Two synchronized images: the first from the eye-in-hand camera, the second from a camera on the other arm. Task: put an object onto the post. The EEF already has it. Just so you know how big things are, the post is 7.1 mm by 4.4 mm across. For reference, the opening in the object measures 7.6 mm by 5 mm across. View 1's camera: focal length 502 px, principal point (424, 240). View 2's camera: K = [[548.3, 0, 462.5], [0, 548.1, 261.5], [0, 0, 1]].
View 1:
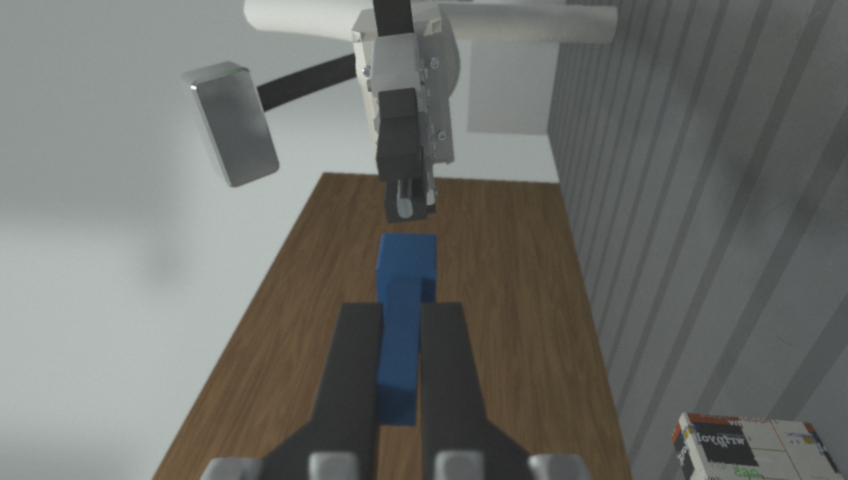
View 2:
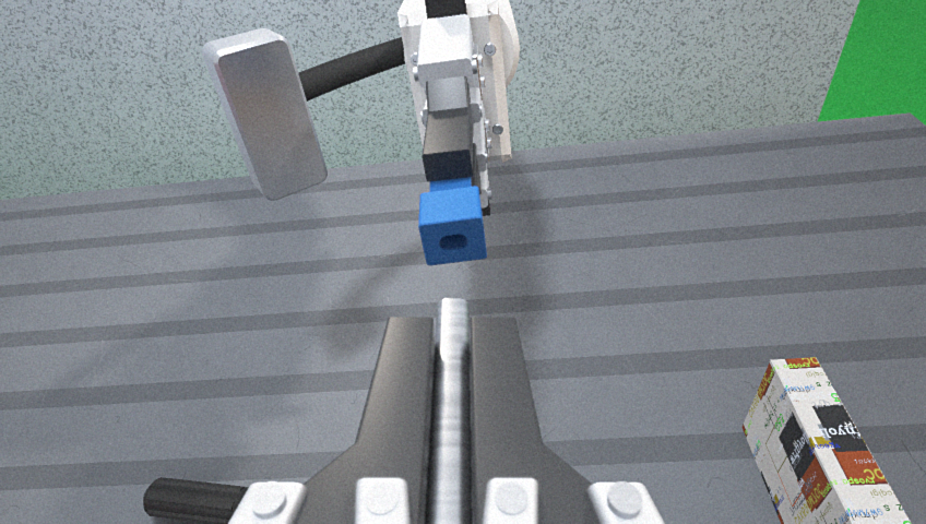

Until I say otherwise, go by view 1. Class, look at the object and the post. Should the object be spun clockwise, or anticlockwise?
anticlockwise
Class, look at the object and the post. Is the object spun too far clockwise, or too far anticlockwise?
clockwise
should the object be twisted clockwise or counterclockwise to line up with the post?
counterclockwise
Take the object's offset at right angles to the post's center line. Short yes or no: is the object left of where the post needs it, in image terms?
No
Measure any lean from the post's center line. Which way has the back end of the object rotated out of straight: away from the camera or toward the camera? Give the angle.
Toward the camera, 2°
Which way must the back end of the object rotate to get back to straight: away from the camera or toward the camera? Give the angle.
Away from the camera, 2°
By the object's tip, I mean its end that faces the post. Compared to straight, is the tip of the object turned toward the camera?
No
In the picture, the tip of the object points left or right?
right
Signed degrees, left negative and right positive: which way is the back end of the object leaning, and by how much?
-2°
